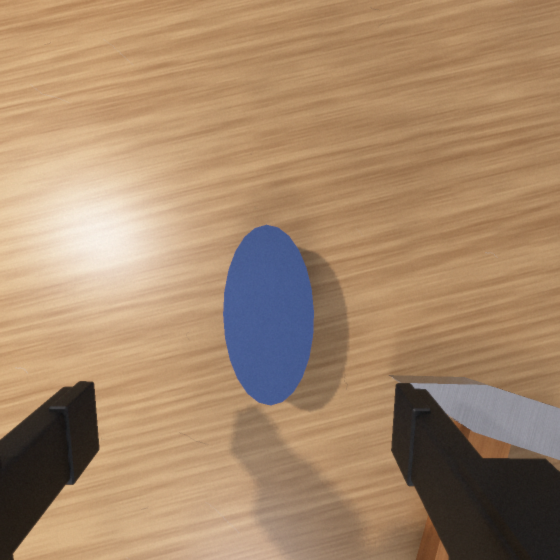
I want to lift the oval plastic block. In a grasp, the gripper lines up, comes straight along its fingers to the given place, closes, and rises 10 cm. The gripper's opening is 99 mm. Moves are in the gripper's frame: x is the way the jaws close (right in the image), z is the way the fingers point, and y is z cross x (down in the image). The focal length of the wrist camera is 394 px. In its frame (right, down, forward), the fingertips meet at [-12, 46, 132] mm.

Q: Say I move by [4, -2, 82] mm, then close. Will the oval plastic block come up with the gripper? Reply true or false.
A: true

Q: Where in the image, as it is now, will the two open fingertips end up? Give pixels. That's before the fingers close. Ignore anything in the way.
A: [172, 333] and [355, 334]

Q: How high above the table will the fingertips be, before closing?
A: 5 mm

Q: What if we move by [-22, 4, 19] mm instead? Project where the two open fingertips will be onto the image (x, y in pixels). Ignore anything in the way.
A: [63, 400] and [321, 401]

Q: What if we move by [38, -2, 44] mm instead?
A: [227, 359] and [448, 361]

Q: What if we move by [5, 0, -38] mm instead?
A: [48, 498] and [459, 500]
